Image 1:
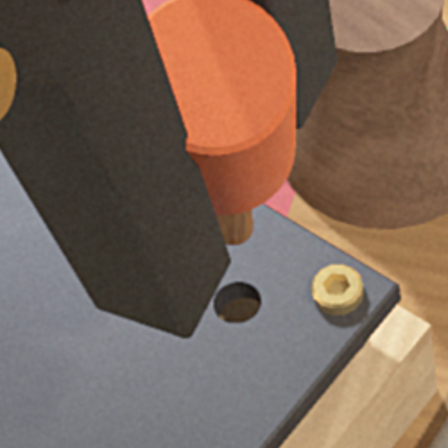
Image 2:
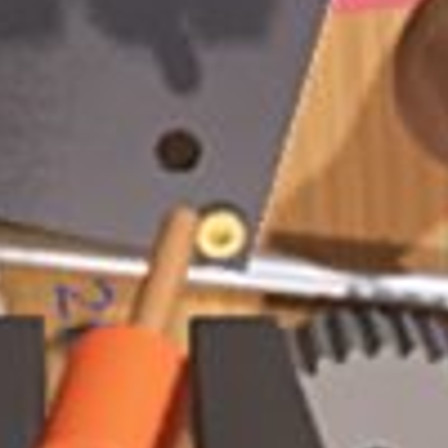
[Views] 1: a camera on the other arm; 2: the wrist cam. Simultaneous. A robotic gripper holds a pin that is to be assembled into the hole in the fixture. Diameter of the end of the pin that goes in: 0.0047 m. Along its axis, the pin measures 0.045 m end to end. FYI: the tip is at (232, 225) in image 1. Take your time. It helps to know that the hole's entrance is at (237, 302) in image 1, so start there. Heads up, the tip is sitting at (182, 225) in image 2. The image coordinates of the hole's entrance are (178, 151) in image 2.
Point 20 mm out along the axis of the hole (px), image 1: (205, 207)
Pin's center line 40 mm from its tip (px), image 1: (214, 93)
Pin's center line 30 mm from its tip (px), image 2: (126, 389)
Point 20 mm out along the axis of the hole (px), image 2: (184, 206)
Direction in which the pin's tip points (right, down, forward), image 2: [0.23, -0.68, 0.70]
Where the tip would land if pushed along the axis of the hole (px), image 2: (177, 174)
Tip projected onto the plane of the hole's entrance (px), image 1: (259, 310)
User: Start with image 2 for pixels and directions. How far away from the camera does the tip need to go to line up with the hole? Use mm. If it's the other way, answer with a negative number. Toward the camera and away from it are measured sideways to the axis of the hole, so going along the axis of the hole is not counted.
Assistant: -3.1
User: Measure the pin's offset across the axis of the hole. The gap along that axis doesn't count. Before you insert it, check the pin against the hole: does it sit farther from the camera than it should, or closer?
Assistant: Farther
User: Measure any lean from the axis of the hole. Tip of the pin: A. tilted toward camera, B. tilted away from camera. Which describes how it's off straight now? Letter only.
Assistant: A
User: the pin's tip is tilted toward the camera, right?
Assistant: yes
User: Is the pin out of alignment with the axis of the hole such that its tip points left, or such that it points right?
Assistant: Right
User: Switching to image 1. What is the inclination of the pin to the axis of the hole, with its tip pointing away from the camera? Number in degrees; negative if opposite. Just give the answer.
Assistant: 20
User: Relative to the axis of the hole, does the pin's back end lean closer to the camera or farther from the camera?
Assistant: Closer
